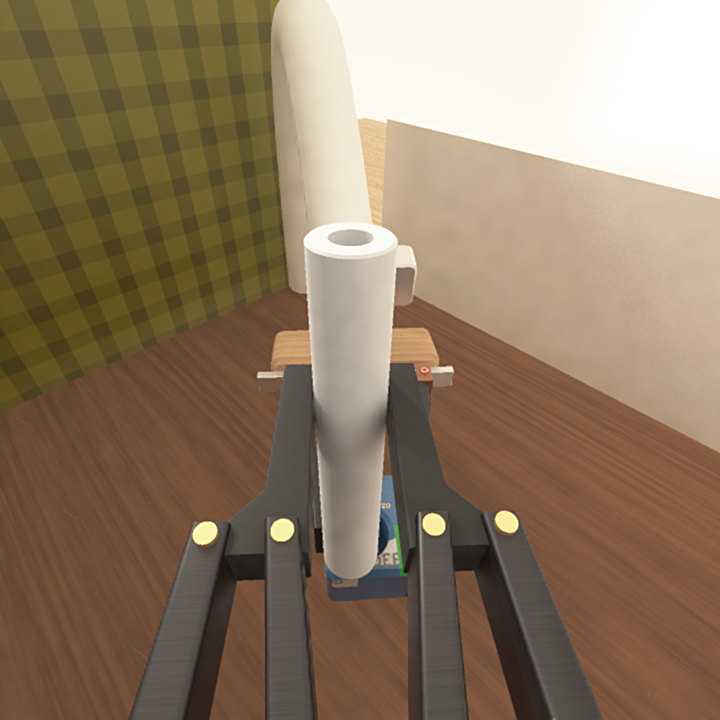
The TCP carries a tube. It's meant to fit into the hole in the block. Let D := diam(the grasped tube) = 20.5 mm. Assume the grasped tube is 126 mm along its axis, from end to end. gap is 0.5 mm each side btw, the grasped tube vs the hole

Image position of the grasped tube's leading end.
(350, 553)

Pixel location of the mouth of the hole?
(363, 532)

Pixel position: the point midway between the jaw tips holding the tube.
(349, 380)

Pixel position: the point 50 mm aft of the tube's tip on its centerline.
(350, 467)

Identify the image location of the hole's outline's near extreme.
(362, 558)

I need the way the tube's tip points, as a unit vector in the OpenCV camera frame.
[-0.01, 0.81, 0.59]

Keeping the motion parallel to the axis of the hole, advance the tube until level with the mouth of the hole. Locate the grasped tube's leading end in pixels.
(350, 558)

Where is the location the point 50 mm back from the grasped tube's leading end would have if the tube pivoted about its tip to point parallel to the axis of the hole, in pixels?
(352, 487)

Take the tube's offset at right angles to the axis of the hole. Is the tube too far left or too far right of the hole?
left

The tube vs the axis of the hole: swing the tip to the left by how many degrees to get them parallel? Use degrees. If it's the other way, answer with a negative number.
1

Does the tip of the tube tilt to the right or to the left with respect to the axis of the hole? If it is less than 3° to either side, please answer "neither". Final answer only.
neither

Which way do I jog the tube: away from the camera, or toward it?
away

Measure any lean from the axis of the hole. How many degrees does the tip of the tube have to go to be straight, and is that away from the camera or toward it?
8°, away from the camera

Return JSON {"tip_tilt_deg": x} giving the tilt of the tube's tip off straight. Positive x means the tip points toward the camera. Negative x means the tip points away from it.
{"tip_tilt_deg": 8}

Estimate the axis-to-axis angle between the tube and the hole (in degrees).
8°
